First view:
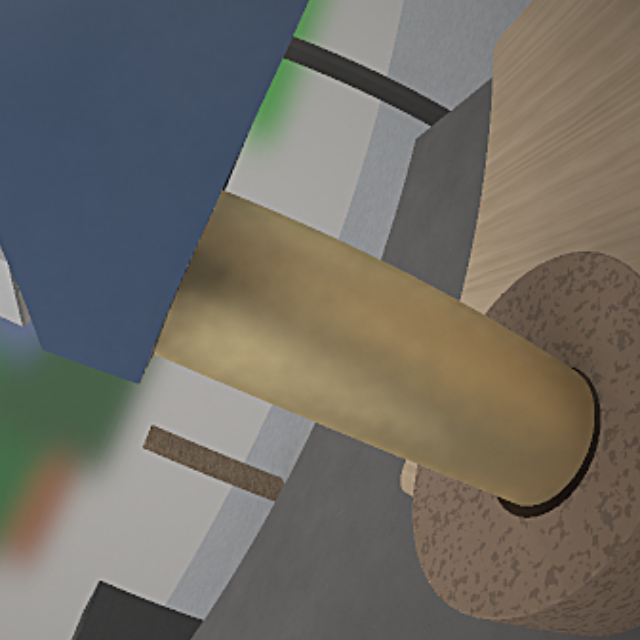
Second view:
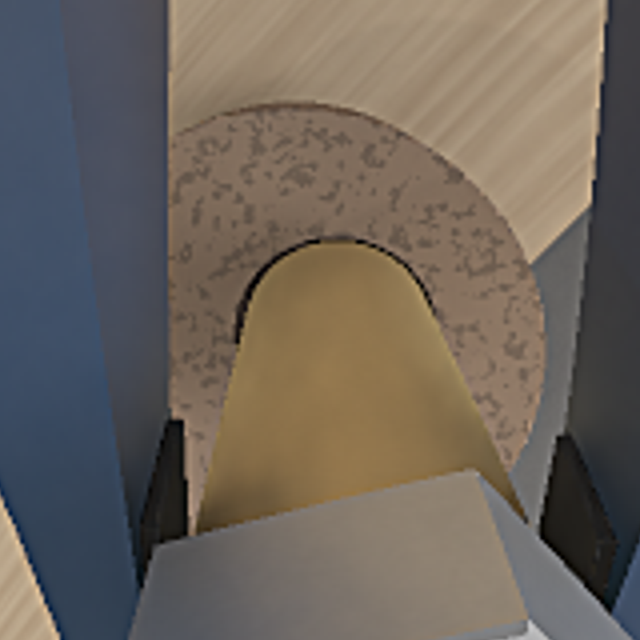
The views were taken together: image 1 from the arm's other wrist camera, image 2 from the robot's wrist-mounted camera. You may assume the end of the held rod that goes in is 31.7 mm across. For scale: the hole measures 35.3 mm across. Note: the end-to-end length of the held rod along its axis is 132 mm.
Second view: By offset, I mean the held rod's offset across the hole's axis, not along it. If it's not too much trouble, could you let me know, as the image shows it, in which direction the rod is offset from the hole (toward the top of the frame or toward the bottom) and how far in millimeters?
Toward the top of the frame, 1.4 mm

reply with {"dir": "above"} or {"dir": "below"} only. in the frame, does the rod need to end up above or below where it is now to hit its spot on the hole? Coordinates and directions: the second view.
{"dir": "below"}
